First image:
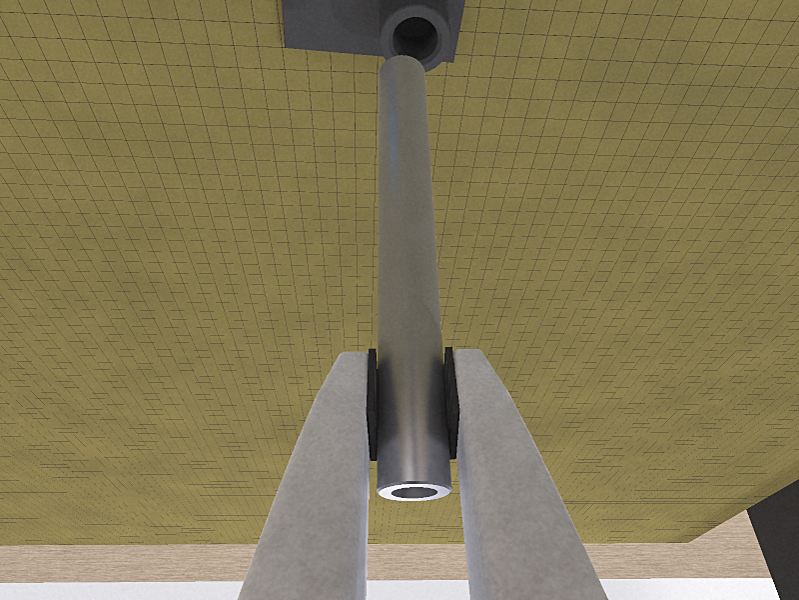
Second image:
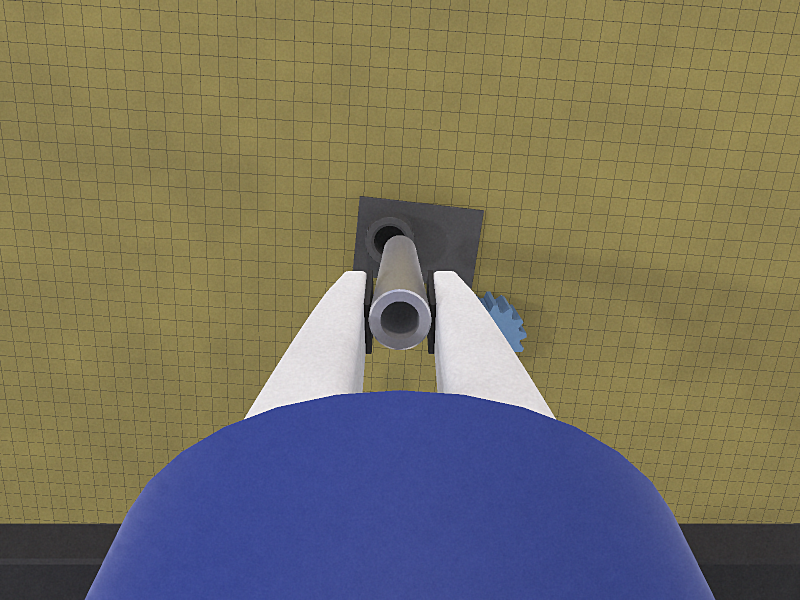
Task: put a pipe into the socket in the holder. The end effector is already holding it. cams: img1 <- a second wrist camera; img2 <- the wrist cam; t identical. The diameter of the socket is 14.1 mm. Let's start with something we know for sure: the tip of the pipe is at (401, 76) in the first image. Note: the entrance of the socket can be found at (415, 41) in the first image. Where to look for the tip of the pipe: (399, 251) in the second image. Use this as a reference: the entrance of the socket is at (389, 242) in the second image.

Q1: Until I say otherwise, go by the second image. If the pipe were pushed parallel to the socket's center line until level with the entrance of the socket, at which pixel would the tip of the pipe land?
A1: (399, 242)
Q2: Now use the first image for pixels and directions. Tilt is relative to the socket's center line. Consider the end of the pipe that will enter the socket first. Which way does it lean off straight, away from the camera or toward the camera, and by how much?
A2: Toward the camera, 5°
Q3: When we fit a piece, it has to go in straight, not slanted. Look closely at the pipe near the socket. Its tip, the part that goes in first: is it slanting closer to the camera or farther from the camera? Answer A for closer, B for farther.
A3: A
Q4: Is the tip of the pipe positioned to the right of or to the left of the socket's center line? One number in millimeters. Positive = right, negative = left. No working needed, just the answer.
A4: -4.4
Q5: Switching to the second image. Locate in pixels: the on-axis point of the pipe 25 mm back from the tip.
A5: (399, 260)
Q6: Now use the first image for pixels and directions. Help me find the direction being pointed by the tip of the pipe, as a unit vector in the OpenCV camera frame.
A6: [-0.02, -0.85, 0.53]
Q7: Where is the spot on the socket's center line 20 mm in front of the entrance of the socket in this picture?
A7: (417, 78)
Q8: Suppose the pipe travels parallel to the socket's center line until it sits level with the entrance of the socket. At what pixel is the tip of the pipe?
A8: (400, 41)
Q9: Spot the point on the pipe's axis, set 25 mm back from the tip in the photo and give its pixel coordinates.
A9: (403, 137)
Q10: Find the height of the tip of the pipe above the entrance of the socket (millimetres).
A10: 18.8
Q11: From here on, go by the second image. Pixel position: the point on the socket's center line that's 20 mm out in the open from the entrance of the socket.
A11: (389, 251)
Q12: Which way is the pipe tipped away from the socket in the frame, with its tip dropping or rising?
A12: dropping
